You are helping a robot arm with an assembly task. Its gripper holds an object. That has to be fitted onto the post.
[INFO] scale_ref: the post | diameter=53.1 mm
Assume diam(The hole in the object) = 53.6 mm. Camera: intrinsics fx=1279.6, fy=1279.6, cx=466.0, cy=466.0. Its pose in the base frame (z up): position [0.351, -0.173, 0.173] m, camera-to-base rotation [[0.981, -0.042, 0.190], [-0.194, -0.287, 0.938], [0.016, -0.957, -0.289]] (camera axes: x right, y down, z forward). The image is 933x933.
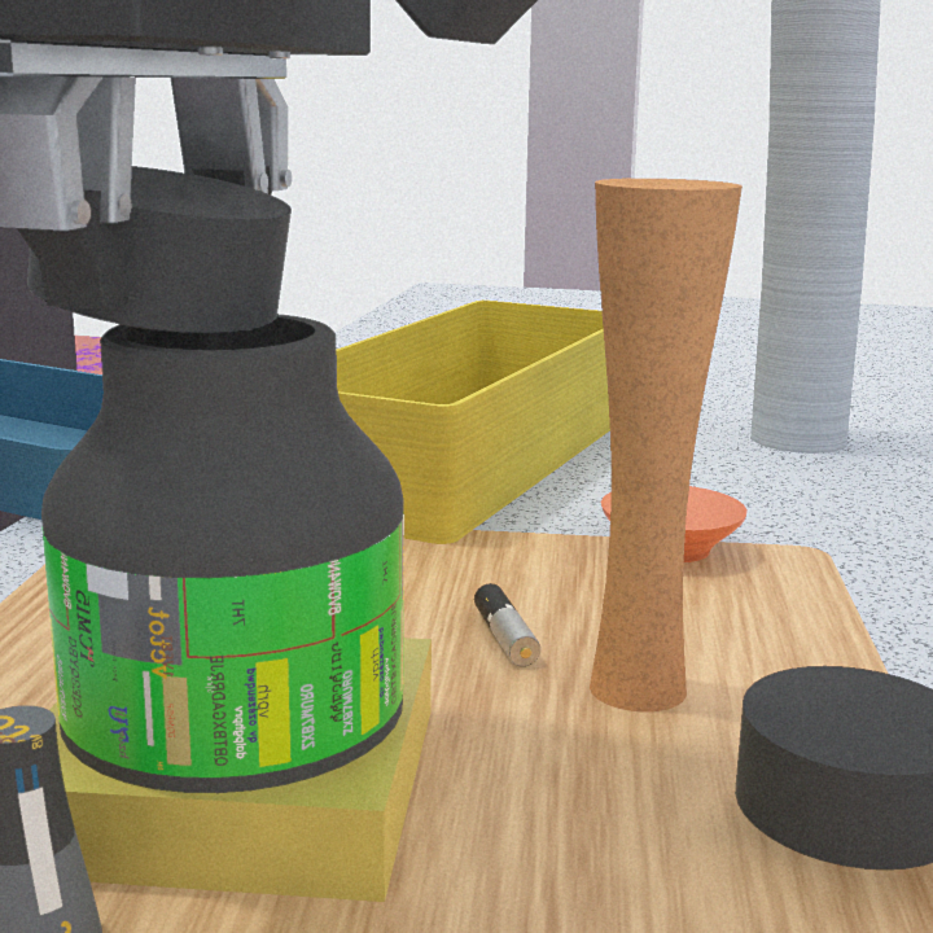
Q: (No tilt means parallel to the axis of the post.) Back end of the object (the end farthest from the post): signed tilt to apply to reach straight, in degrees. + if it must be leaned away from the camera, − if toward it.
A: 4.8°
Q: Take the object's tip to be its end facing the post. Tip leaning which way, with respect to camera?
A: Away from the camera.
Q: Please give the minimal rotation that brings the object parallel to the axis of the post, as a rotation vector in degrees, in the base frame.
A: [-5, -9, 0]
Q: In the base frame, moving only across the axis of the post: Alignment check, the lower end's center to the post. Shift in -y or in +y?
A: -y
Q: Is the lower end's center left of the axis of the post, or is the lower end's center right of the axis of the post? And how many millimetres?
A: 14 mm left
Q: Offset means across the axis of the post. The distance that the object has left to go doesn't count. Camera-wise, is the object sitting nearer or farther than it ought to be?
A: farther
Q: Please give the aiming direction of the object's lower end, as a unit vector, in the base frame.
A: [-0.15, 0.08, -0.99]
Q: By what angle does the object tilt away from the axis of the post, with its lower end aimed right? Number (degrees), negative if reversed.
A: -8.6
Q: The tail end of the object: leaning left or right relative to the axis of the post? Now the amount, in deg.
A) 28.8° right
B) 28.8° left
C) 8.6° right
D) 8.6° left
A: C
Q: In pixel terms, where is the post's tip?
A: x=219, y=331
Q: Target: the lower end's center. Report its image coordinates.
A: x=155, y=297
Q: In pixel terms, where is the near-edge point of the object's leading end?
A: x=152, y=329
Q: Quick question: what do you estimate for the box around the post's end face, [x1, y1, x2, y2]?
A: [104, 311, 331, 353]
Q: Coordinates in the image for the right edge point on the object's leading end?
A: x=276, y=312
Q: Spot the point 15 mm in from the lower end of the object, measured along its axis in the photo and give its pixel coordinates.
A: x=162, y=233
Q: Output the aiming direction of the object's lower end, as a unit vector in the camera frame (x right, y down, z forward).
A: [-0.18, 0.93, 0.33]
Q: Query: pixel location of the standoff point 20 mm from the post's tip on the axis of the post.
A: x=216, y=243
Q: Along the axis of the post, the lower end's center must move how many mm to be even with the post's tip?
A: 7 mm
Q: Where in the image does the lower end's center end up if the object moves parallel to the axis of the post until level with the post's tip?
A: x=157, y=326
